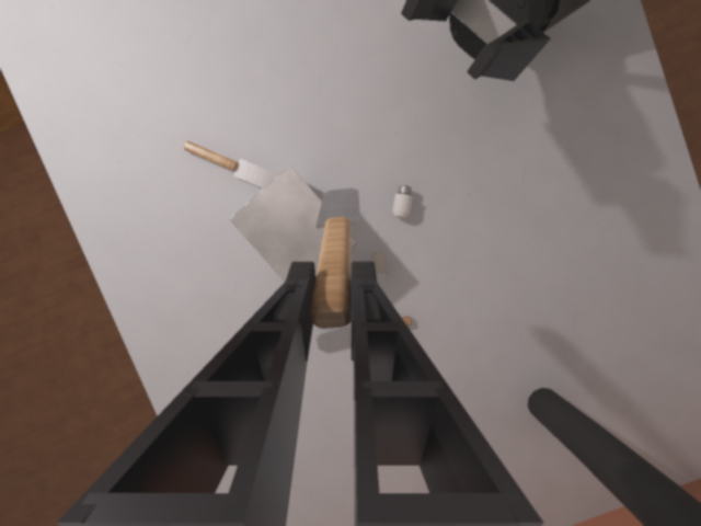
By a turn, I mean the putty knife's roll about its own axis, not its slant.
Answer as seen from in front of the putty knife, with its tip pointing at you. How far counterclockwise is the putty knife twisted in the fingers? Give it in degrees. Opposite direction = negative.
-6
